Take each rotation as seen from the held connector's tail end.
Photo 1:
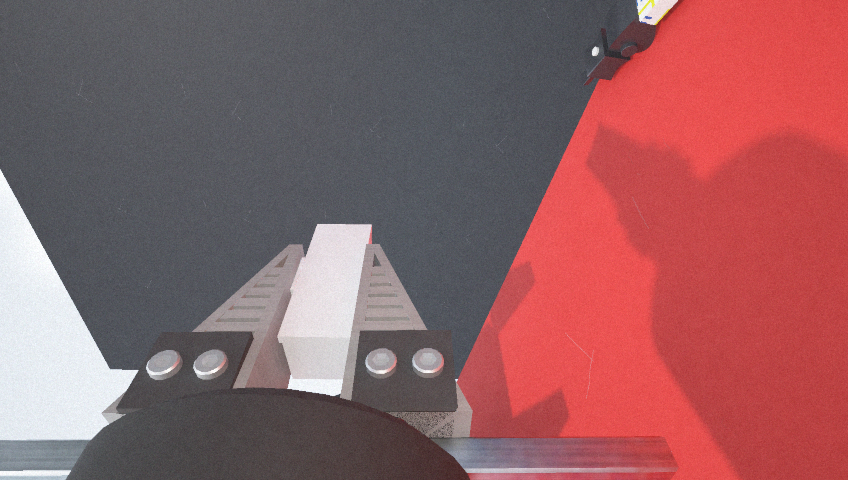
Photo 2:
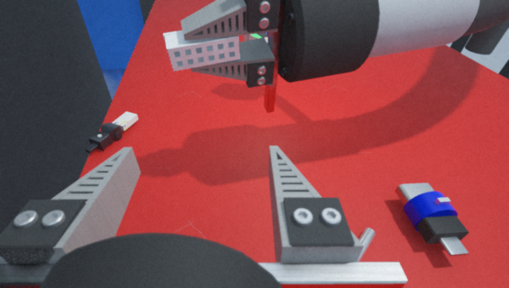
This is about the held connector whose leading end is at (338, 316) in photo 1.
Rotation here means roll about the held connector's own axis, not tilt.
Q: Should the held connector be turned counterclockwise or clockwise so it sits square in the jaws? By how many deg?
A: Counterclockwise, 2°
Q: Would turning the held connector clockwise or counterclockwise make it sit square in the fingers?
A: Counterclockwise
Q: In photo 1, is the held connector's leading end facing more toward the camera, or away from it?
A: Away
